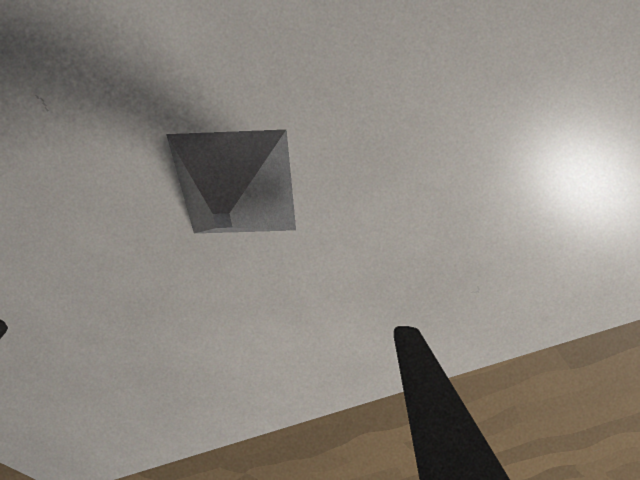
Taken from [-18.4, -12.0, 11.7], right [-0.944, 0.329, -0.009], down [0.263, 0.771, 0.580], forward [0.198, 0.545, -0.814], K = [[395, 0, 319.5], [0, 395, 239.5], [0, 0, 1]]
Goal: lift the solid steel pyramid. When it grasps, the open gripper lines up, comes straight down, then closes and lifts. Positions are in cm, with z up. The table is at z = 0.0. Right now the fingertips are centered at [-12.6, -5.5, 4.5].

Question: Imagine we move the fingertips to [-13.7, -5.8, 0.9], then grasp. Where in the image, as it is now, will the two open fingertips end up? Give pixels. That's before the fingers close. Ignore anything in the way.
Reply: [96, 228] and [408, 233]

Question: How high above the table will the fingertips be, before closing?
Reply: 0.9 cm

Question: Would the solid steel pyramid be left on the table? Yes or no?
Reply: Yes

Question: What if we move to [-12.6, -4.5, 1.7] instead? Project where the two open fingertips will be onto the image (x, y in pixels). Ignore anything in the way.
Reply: [81, 281] and [388, 286]

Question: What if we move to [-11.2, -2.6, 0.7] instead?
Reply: [96, 307] and [361, 312]

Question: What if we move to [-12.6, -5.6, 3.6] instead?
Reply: [22, 296] and [387, 303]
